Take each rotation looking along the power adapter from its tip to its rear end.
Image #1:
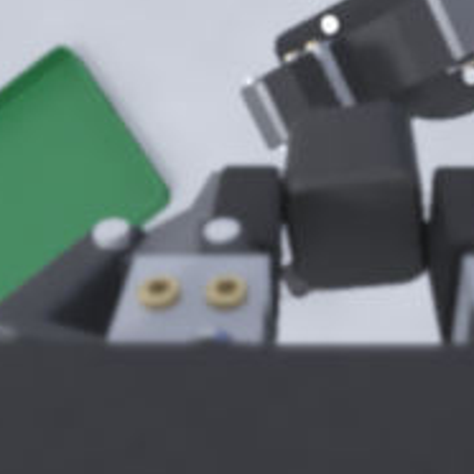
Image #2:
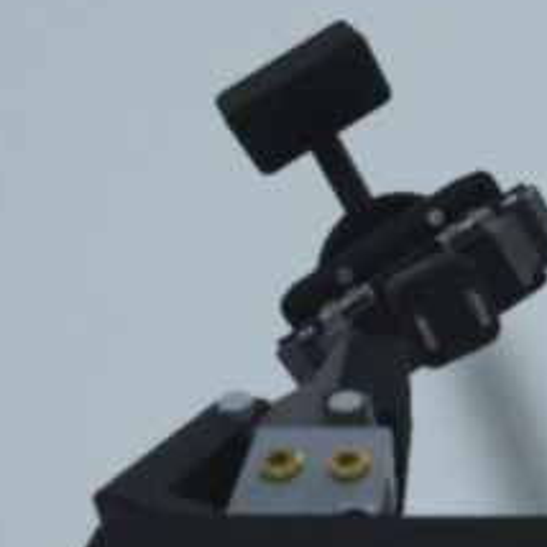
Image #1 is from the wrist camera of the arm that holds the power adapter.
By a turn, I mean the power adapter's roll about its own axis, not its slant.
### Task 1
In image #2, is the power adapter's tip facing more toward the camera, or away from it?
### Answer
Toward
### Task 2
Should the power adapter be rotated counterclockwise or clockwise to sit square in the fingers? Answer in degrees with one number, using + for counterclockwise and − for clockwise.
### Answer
8
